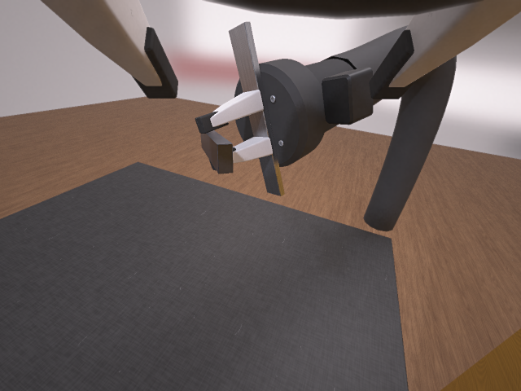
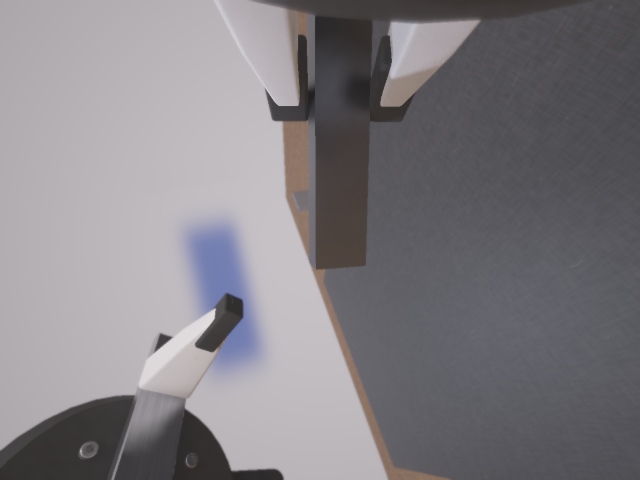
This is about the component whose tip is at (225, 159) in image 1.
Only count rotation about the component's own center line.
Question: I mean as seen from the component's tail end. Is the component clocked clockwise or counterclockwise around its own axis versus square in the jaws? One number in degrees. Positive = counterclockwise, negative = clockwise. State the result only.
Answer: 15

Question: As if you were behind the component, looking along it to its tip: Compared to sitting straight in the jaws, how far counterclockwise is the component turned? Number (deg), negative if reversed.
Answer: 15

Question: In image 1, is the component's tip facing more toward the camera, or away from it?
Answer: Toward

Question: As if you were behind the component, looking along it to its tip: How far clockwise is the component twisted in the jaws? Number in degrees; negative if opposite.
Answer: -15
